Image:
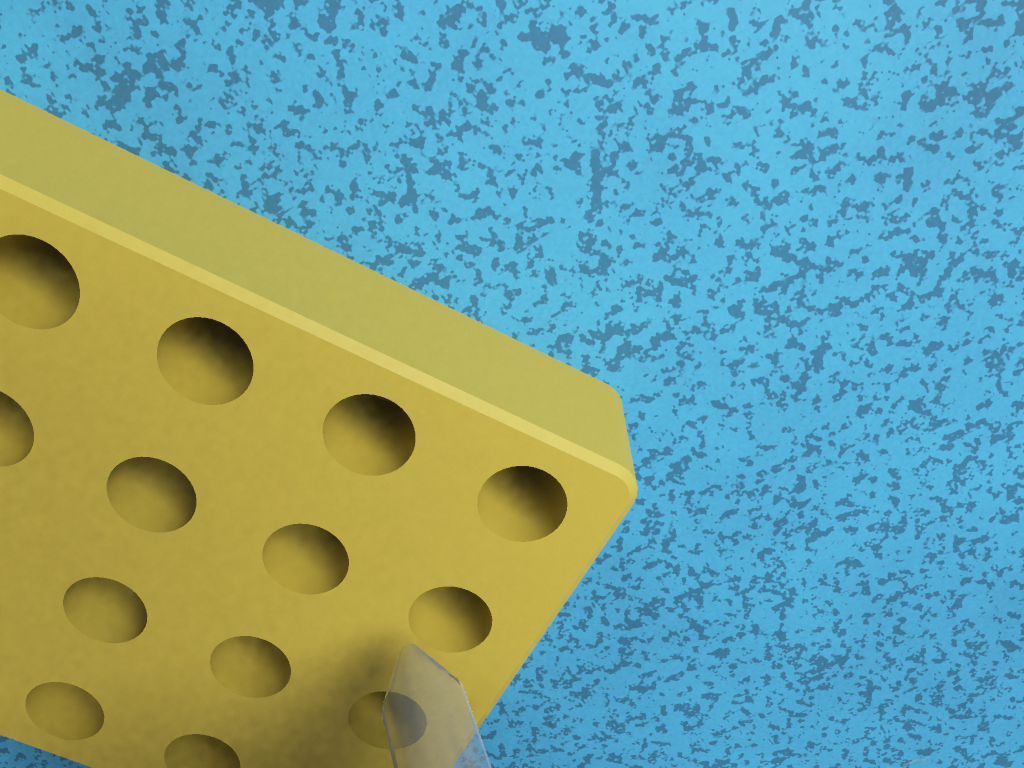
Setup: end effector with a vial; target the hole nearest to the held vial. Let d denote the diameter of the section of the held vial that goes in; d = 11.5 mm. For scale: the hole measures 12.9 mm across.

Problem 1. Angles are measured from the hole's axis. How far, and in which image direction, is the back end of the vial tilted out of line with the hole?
18° to the right

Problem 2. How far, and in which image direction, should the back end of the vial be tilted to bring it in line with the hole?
18° to the left

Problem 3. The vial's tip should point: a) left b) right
b

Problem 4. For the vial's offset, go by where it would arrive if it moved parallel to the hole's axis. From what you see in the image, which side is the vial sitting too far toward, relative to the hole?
The left

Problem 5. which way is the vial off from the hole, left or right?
left

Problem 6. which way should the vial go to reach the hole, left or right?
right
